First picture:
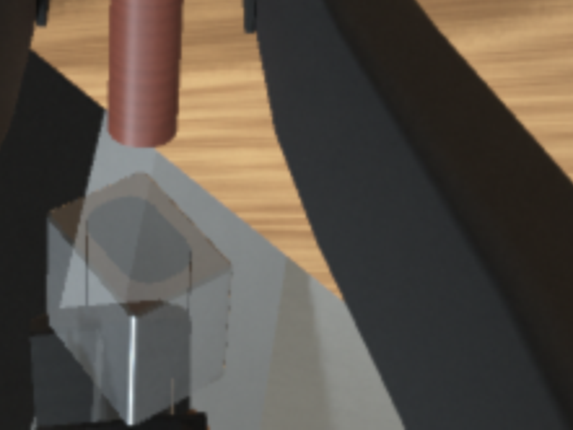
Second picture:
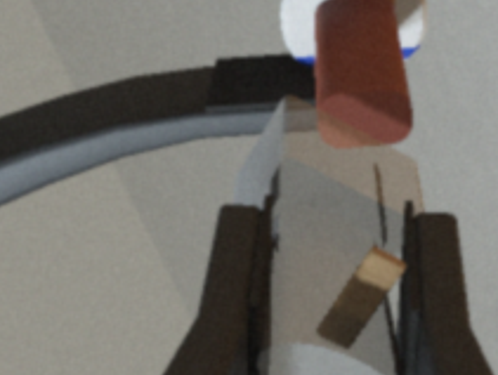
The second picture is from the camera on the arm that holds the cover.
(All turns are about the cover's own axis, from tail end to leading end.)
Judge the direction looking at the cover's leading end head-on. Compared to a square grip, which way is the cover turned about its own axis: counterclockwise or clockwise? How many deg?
28° counterclockwise
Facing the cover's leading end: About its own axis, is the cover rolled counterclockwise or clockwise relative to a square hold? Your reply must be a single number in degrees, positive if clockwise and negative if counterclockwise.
-28
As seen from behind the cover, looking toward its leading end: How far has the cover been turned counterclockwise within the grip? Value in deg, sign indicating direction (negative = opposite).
-28
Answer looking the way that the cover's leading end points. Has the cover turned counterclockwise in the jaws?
no
